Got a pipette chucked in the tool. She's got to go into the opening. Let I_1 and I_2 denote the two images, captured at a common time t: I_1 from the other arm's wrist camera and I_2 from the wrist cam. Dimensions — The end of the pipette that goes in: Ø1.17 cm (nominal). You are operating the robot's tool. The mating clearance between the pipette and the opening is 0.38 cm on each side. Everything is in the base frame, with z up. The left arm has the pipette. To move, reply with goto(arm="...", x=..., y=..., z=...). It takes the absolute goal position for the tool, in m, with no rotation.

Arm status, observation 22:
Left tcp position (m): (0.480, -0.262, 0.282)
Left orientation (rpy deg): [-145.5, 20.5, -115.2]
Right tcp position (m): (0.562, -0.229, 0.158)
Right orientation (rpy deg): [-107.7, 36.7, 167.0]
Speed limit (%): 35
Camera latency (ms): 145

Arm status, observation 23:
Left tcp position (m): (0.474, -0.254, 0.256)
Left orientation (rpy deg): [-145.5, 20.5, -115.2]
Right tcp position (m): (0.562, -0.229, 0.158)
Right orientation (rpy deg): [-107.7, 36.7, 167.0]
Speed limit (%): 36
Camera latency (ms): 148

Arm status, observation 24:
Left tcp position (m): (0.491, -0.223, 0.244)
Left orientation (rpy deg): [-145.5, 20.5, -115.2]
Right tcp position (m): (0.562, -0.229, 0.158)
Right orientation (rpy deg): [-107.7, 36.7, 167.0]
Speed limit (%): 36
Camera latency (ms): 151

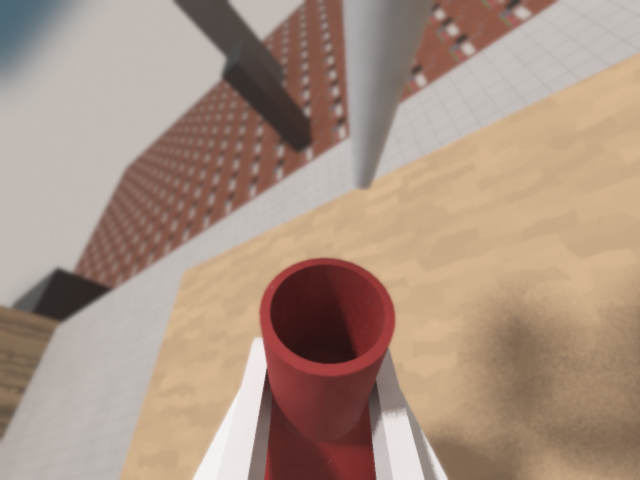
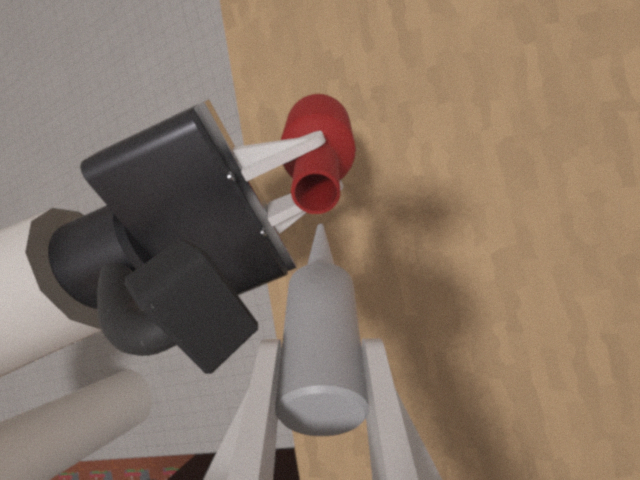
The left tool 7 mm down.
goto(arm="left", x=0.491, y=-0.223, z=0.237)
